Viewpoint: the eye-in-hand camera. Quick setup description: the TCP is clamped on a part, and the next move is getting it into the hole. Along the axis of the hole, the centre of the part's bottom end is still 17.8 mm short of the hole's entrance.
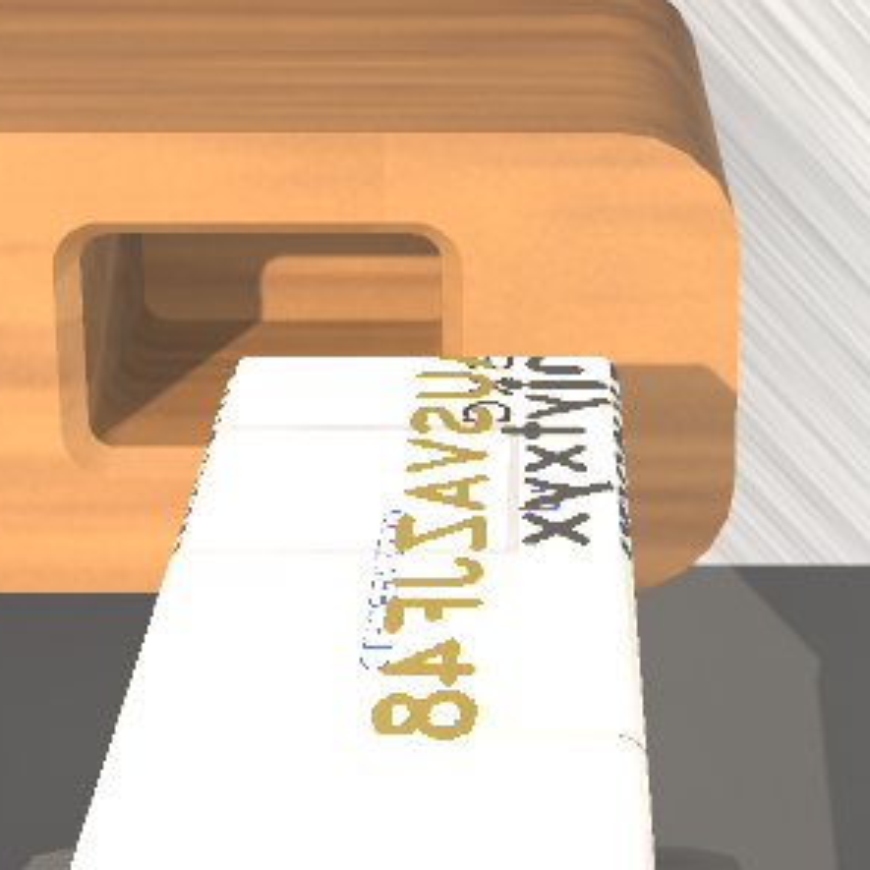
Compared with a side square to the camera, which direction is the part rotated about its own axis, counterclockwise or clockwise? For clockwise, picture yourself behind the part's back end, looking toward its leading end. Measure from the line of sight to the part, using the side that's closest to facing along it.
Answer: Counterclockwise

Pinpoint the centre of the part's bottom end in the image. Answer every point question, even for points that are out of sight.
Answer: [426, 466]

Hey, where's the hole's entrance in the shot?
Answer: [260, 352]

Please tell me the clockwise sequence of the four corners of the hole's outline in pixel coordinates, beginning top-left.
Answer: [73, 243], [440, 243], [442, 458], [84, 458]

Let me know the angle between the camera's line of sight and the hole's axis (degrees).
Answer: 28

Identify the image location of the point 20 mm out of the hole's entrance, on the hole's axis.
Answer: [224, 471]

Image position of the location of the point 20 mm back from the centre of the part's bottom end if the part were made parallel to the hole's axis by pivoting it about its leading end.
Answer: [409, 615]

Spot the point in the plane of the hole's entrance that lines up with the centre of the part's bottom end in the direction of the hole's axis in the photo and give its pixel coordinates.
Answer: [437, 360]
